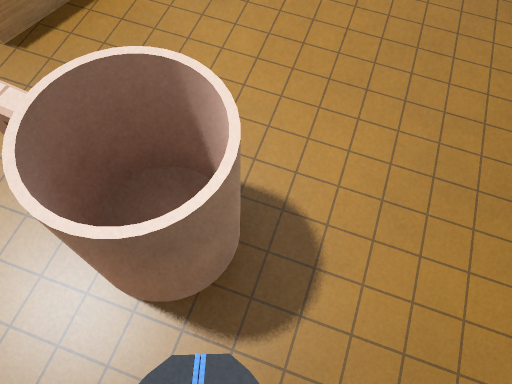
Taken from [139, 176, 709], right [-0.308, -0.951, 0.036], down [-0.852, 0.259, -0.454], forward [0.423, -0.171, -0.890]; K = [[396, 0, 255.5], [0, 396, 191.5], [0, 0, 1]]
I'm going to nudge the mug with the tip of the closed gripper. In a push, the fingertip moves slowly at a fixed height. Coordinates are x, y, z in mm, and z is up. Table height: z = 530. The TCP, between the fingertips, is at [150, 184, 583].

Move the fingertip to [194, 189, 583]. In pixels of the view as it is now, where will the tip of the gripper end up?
[154, 233]

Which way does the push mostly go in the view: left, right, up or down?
up

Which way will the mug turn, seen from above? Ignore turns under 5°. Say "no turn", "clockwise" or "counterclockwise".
no turn
